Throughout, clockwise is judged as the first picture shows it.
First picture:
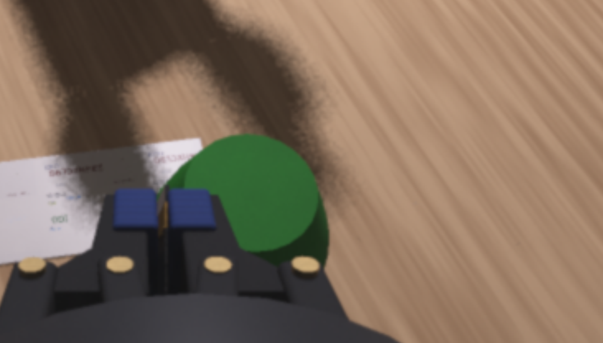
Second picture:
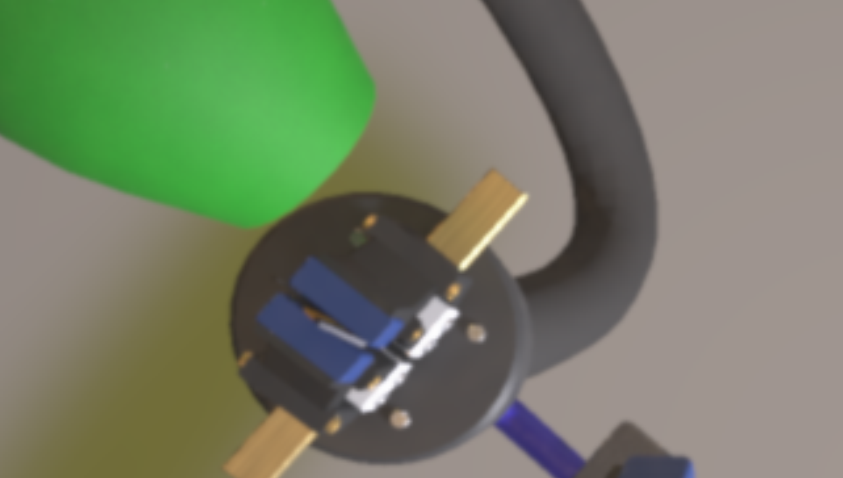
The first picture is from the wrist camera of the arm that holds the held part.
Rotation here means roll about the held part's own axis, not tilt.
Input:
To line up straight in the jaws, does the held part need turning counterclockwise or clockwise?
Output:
counterclockwise
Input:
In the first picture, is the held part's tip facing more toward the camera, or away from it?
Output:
away
